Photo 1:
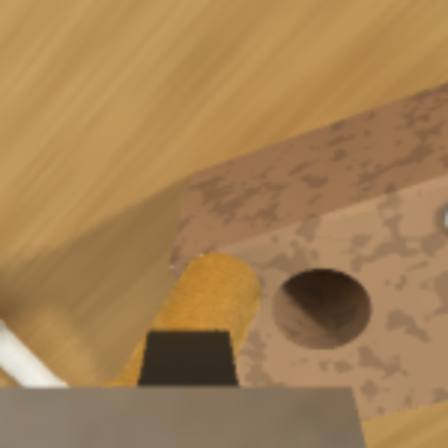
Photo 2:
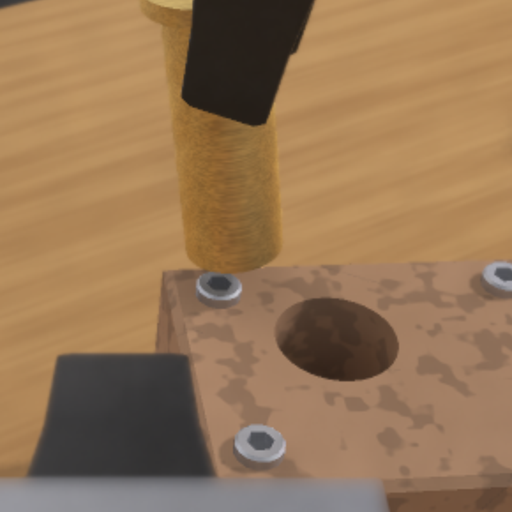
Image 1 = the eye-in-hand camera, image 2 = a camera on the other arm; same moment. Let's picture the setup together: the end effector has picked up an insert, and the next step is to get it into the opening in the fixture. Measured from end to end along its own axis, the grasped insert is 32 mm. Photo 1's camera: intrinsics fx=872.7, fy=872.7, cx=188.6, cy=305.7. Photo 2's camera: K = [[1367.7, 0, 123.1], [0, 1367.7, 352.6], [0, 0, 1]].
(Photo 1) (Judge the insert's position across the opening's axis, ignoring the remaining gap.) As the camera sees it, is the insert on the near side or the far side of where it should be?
the near side
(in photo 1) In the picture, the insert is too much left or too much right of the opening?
Too much left
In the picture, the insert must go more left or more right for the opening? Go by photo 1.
More right
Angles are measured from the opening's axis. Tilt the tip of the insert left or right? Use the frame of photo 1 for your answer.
Left
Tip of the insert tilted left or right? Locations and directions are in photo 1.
Right
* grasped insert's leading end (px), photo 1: [221, 289]
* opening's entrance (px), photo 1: [321, 310]
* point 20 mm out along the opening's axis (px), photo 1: [322, 405]
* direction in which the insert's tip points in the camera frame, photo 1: [0.30, -0.53, 0.79]
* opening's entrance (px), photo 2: [336, 338]
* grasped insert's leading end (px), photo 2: [234, 245]
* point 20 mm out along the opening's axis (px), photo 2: [368, 189]
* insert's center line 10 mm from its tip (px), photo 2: [227, 168]
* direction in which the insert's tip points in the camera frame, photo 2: [0.12, 0.78, 0.62]
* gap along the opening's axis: 4.9 mm
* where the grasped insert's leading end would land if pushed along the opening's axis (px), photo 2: [229, 278]
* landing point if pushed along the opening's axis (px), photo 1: [224, 269]
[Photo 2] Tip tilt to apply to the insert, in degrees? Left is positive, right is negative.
+10.7°
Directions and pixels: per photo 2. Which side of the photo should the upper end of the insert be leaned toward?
The right.
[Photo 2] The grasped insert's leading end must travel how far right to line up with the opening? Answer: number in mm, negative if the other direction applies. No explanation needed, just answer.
12.9
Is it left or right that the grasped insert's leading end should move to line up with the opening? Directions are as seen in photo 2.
right
